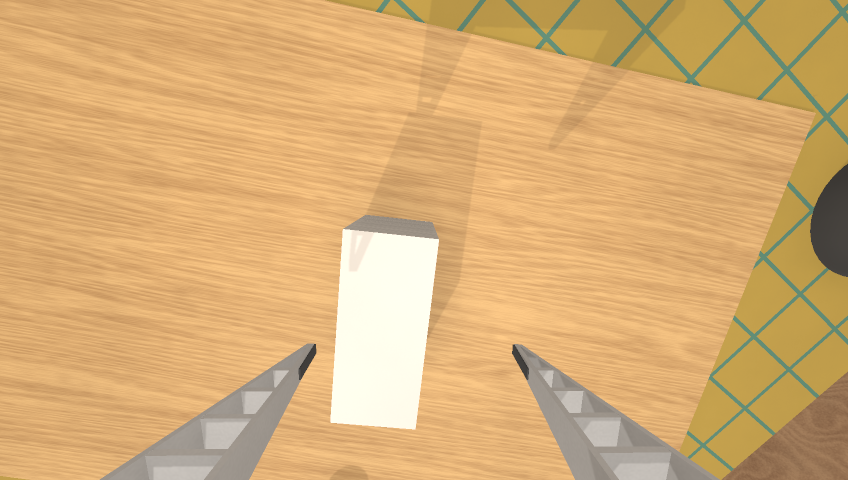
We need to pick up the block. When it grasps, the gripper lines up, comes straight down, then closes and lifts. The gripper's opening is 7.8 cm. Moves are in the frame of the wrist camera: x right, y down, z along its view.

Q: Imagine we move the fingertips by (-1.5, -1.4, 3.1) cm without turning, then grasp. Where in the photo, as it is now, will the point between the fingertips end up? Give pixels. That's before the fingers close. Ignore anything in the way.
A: (387, 298)

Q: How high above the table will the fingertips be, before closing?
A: 5.4 cm

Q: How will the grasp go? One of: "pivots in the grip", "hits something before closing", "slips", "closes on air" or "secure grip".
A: secure grip

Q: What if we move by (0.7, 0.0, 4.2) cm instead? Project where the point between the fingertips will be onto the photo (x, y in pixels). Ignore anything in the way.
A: (429, 320)

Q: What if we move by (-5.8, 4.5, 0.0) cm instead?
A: (268, 462)
